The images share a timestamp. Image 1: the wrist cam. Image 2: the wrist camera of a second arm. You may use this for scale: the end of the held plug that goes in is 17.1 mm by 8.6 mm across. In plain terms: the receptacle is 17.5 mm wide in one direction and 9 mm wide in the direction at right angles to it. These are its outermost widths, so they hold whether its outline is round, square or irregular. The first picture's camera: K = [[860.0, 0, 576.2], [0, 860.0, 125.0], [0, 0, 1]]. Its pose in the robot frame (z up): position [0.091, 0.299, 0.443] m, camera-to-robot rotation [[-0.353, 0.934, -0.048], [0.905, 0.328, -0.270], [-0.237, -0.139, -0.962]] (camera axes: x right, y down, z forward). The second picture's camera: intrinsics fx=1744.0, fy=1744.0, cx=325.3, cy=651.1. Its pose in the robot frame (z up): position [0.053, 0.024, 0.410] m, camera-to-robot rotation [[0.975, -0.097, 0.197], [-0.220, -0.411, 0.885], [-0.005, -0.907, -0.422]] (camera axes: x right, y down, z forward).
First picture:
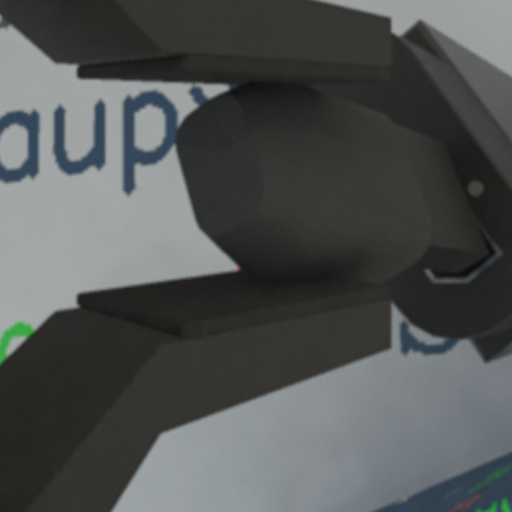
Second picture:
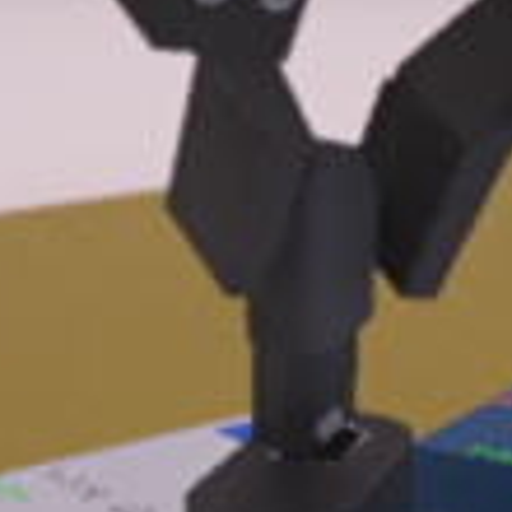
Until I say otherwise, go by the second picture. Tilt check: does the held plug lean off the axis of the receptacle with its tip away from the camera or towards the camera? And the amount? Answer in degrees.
10° away
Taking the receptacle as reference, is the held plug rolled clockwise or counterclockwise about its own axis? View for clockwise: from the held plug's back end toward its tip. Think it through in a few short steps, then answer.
Across its tip, its midline runs from [282, 419] to [336, 434]
Matched to the receptacle, that would run from [280, 421] to [338, 431]
So it's rolled about 10° clockwise
So: clockwise
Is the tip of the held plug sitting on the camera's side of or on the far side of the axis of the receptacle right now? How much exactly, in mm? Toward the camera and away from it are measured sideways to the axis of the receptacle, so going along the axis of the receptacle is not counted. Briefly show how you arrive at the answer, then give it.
The second picture: tip at [309, 426], receptacle at [323, 443]
The first picture: tip at [440, 212], receptacle at [435, 222]
Let g be the gap along the axis, d the offset away from the second picture's camera, and s the offset to the right in the second picture
s ≈ -2.0 mm
In the second picture it looks 2.4 mm out along the axis: 0.95 g + 0.31 d = 2.4
In the first picture it looks -0.5 mm out along the axis: 0.39 g - 0.8 d + 0.45 s = -0.5
Solving: g = 2.3 mm, d = 0.6 mm
So: 0.6 mm to the far side
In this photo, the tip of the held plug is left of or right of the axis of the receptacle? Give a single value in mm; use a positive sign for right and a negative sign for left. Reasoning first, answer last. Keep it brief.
Tip at [309, 426], receptacle at [323, 443]
Gap along the axis ≈ 2.3 mm
Pushed straight in, it lands at [309, 442]
Its miss has a component of 13.9 px left
Scale that way ≈ 7.07 px/mm
Offset = 13.9 / 7.07 = 2.0 mm
So: -2.0
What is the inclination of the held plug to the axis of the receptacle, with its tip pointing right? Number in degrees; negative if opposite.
-1
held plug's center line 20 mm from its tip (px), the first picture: [346, 191]
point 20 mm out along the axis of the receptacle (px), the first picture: [366, 216]
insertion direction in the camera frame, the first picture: [0.24, 0.14, 0.96]
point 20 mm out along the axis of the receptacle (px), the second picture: [322, 303]
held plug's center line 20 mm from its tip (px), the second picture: [311, 293]
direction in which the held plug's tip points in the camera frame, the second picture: [-0.02, 0.82, 0.57]
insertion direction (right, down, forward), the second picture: [0.01, 0.91, 0.42]
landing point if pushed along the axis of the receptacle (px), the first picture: [447, 212]
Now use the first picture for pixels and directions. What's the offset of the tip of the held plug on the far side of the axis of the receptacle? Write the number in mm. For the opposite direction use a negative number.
-1.5
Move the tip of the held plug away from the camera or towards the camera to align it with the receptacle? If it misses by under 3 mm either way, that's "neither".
neither
